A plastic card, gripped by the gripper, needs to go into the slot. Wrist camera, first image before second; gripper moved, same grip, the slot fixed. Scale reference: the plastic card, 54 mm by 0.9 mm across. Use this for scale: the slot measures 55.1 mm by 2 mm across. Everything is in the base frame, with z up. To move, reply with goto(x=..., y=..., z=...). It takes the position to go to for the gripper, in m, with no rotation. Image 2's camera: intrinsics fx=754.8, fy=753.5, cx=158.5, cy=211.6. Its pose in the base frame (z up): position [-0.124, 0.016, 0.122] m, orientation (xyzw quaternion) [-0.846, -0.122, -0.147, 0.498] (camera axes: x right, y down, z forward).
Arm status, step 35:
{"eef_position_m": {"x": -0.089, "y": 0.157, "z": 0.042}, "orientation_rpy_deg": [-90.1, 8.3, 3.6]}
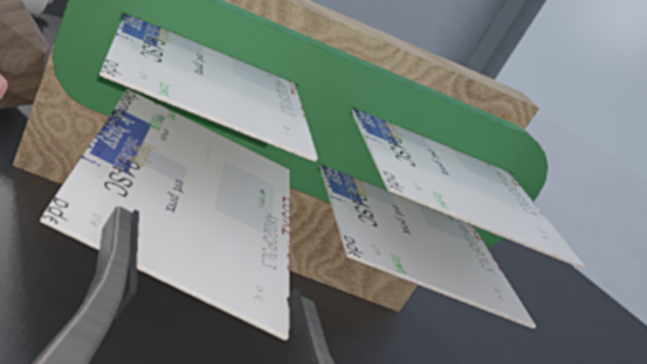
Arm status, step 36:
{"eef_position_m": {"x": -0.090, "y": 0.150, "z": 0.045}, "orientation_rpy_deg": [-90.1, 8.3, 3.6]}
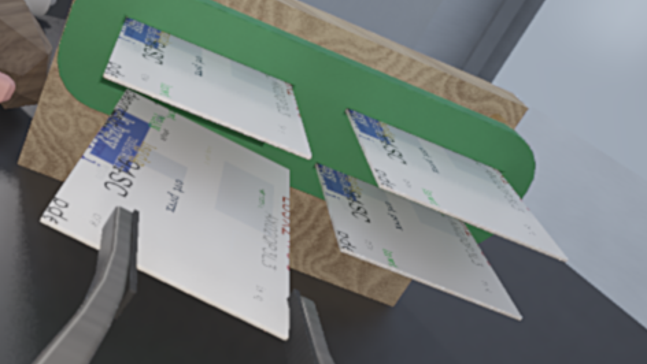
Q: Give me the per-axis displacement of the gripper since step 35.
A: {"x": -0.001, "y": -0.007, "z": 0.003}

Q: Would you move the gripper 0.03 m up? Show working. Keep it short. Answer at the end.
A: Now at {"x": -0.090, "y": 0.150, "z": 0.045}
Move by {"x": 0.000, "y": 0.000, "z": 0.030}
x: -0.090 + 0.000 = -0.090
y: 0.150 + 0.000 = 0.150
z: 0.045 + 0.030 = 0.075
Final answer: goto(x=-0.090, y=0.150, z=0.075)
